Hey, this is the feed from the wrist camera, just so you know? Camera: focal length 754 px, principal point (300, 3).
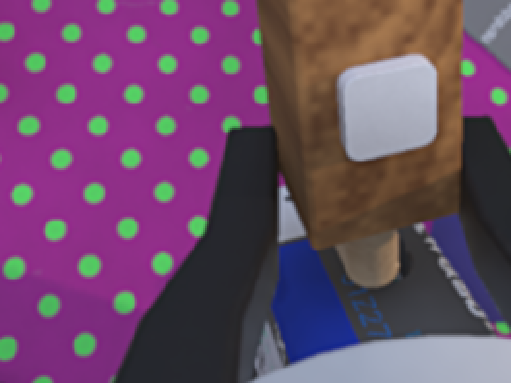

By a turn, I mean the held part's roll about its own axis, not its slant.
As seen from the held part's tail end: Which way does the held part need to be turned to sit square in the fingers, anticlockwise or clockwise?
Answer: clockwise

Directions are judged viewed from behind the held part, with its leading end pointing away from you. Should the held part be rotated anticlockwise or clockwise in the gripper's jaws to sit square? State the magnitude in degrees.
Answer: 14° clockwise

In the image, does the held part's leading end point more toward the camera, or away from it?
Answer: away

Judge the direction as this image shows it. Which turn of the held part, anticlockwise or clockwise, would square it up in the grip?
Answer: clockwise
